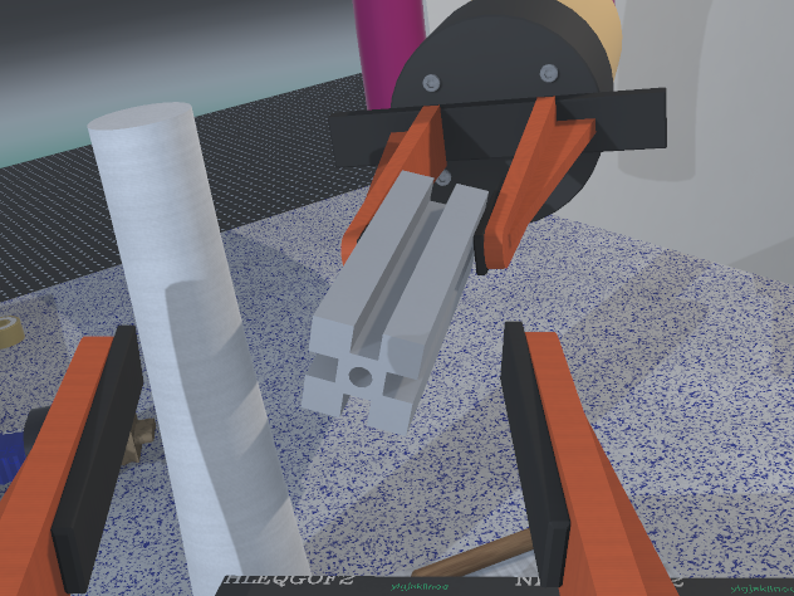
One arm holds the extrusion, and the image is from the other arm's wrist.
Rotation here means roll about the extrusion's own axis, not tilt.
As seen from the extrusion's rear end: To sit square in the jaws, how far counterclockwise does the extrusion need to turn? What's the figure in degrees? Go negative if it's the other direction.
-17.7
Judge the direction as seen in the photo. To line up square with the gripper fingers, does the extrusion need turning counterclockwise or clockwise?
counterclockwise
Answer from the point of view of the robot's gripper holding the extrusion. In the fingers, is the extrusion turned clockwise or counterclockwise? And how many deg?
17.7° counterclockwise
